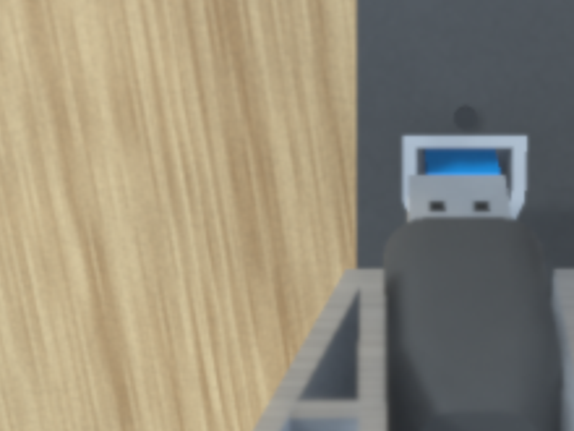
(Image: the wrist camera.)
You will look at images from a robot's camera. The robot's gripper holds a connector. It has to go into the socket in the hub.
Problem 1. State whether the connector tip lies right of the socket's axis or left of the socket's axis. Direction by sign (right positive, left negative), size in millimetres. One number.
-1

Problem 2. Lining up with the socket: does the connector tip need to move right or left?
right

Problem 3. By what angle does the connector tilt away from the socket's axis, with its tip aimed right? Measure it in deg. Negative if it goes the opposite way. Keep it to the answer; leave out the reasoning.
+0.8

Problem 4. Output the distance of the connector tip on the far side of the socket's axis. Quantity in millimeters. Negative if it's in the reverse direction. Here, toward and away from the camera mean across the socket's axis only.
0

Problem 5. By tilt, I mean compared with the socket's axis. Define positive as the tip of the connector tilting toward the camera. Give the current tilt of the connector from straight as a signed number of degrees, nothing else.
5.4

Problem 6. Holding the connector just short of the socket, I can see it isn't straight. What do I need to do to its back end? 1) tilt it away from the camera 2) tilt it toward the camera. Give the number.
2

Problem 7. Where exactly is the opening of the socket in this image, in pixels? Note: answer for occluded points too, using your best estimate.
[463, 189]

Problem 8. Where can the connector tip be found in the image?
[455, 212]

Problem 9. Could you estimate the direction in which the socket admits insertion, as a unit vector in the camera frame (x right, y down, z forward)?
[0.00, -0.34, 0.94]

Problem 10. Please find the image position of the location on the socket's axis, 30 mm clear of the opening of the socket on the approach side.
[485, 350]

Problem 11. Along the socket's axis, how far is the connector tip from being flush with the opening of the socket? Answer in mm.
6 mm

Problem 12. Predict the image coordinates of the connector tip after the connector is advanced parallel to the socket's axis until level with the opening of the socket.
[452, 186]
